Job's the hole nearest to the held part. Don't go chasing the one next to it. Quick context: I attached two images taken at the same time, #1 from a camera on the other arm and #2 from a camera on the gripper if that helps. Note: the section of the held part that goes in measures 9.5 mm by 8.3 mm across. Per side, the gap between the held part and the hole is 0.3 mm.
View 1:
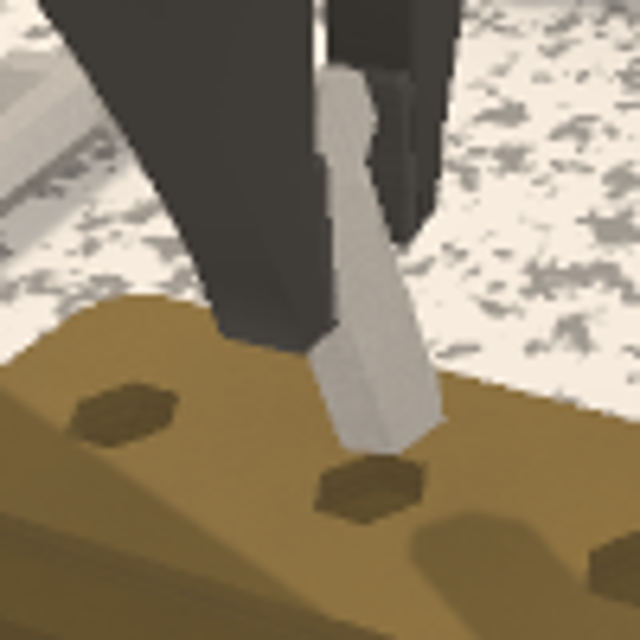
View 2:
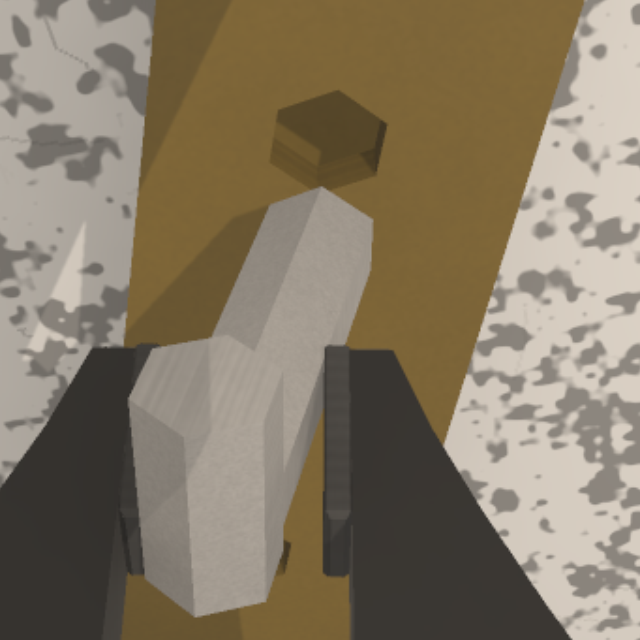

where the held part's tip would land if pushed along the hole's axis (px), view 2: (321, 174)
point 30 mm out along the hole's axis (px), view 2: (332, 403)
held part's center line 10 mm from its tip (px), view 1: (362, 332)
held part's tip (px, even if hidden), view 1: (392, 418)
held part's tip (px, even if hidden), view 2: (322, 233)
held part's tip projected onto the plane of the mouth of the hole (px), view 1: (401, 496)
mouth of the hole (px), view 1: (370, 487)
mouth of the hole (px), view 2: (327, 143)

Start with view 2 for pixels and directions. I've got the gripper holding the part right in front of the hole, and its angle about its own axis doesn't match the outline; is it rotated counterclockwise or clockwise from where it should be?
It's rotated 9° counterclockwise from where it should be.

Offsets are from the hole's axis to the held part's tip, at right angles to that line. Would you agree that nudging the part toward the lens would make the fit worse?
No

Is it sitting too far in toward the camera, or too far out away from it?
Too far out away from it
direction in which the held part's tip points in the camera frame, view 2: [0.23, -0.67, 0.70]
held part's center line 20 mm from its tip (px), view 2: (258, 395)

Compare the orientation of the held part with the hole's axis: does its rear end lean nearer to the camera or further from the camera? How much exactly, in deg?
3° nearer

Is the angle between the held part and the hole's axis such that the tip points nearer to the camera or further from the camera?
further
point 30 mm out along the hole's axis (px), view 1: (333, 173)
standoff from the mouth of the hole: 8 mm

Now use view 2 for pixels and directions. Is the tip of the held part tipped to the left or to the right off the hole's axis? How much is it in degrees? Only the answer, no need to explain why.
13° right

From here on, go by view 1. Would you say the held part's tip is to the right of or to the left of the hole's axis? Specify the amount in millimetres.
2 mm right

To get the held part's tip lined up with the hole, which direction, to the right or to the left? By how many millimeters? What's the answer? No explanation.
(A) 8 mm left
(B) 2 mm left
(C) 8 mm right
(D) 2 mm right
B

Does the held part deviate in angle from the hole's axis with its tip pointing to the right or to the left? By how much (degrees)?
9° right

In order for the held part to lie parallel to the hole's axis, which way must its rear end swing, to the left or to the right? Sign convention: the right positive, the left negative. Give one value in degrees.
9
